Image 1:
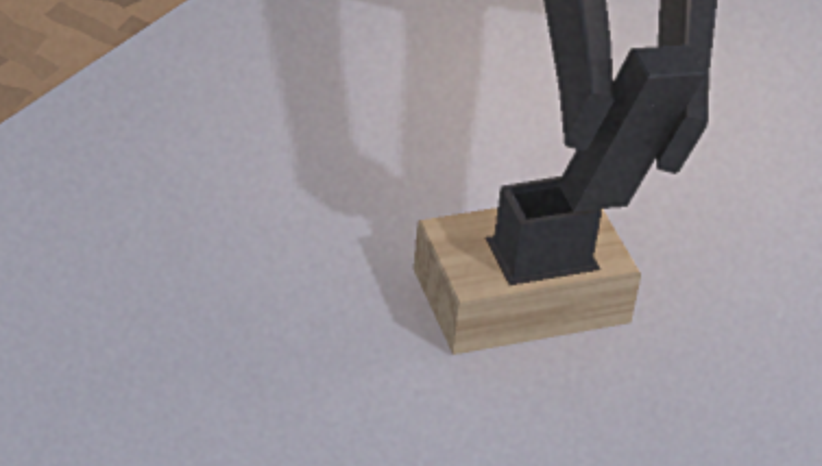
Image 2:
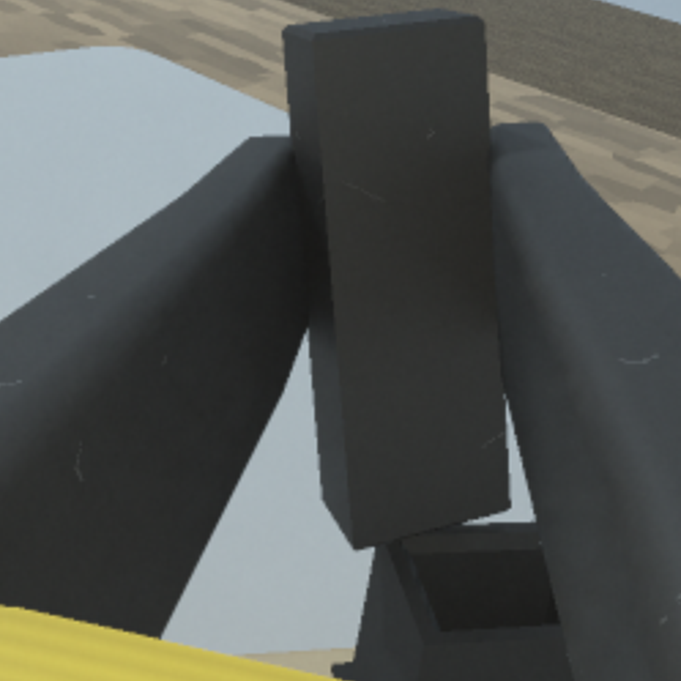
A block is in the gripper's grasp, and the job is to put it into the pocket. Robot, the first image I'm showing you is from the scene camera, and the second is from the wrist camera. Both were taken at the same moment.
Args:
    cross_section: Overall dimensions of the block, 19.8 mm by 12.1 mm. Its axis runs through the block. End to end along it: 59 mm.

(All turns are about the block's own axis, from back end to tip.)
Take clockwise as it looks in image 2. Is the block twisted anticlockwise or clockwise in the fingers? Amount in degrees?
24° anticlockwise
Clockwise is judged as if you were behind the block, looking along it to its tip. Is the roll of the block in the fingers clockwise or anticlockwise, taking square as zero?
anticlockwise
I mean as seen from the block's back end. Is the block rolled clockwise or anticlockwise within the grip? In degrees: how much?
24° anticlockwise
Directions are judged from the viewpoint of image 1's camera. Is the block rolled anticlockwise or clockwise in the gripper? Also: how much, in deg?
24° anticlockwise
